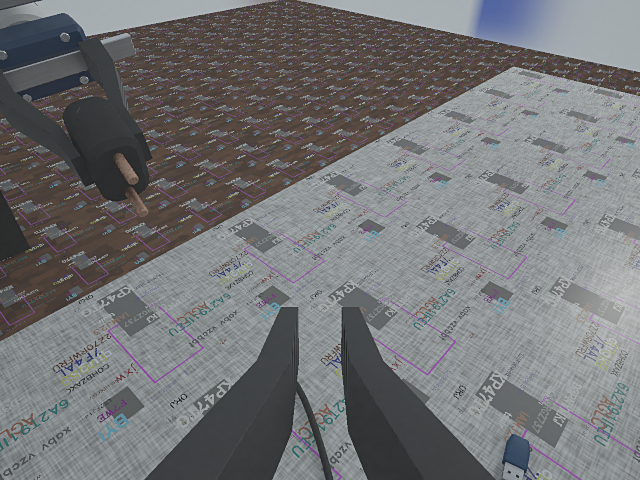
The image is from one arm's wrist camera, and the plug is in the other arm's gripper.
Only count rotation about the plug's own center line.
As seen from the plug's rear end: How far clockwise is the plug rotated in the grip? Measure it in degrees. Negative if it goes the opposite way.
-4
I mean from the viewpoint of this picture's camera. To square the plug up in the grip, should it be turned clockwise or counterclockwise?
Counterclockwise
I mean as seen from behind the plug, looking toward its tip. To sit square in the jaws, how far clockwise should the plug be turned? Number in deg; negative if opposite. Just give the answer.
4
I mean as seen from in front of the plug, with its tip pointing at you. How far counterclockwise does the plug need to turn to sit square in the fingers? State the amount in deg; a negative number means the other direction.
4
